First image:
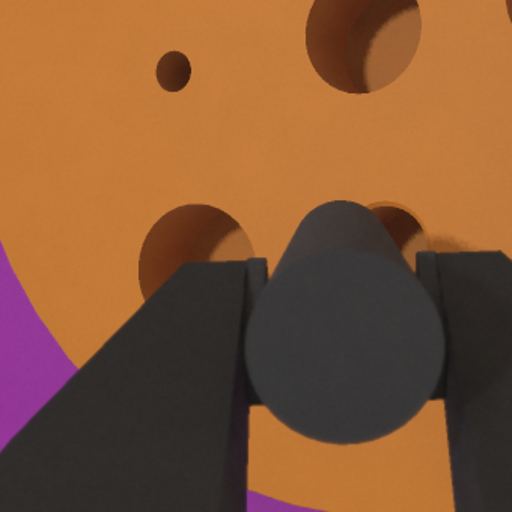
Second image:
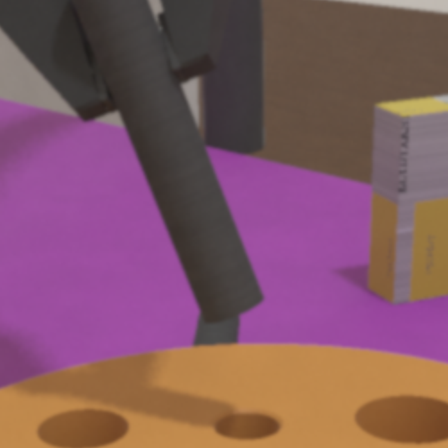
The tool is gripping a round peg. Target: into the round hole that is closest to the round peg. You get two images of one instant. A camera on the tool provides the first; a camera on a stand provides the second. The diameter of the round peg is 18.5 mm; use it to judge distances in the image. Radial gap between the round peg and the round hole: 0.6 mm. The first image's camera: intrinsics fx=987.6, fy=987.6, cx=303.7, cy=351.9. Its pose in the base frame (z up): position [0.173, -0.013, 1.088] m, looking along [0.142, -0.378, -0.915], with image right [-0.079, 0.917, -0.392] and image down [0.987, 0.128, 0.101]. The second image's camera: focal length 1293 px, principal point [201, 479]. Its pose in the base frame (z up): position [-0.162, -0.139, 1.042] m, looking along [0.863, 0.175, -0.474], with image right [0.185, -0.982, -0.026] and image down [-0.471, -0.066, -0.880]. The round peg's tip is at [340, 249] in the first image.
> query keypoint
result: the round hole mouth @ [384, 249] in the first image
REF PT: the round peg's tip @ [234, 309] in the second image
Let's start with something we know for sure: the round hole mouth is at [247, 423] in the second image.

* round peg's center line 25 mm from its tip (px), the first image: [341, 263]
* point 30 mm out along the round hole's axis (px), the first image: [336, 250]
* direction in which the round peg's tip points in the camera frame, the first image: [0.03, -0.20, 0.98]
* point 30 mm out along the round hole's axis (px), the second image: [246, 329]
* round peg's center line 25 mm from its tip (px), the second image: [201, 227]
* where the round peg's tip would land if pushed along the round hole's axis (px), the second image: [235, 423]
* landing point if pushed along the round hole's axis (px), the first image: [398, 248]

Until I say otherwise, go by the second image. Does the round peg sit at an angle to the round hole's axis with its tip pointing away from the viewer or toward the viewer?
toward

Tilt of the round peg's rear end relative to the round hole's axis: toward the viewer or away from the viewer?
away
